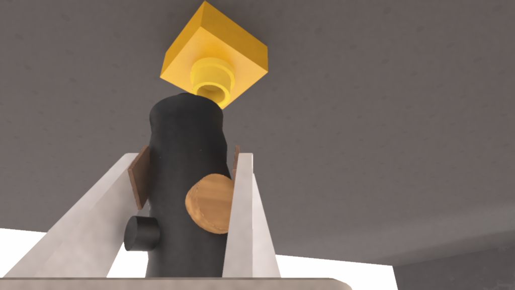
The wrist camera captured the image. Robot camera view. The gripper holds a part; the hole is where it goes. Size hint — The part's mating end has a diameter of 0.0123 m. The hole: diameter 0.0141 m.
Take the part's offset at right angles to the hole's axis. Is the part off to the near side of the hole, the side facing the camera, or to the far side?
near

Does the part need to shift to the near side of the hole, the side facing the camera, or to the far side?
far

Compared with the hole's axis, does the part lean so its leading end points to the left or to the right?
Left
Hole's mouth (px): [210, 95]
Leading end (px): [186, 101]
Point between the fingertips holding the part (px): [194, 164]
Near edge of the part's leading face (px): [187, 92]
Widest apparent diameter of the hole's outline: 29 px
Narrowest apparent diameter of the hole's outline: 19 px
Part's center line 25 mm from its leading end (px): [189, 149]
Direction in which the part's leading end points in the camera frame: [-0.17, -0.84, 0.52]
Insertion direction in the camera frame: [0.00, -0.85, 0.53]
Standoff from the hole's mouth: 12.4 mm
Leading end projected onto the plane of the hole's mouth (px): [190, 81]
